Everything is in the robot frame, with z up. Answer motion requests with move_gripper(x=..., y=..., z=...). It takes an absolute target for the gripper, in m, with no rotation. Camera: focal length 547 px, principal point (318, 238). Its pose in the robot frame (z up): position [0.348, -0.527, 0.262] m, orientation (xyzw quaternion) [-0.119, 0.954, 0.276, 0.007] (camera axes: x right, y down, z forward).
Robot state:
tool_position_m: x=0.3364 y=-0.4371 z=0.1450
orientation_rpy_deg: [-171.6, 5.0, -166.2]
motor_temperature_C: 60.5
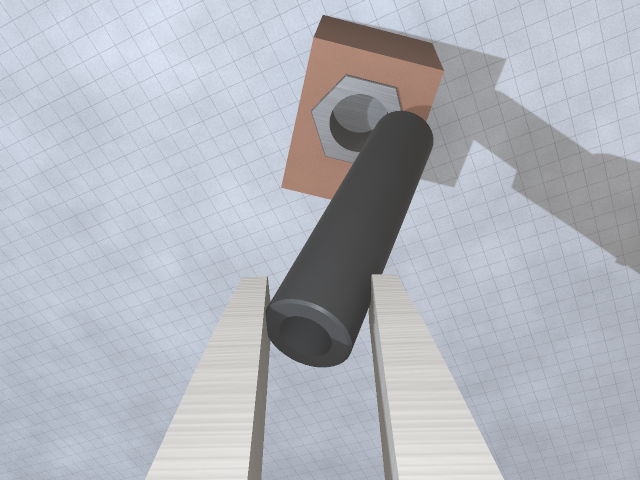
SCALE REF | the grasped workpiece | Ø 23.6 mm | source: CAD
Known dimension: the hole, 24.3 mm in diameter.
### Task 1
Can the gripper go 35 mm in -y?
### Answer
move_gripper(x=0.3364, y=-0.4721, z=0.1450)
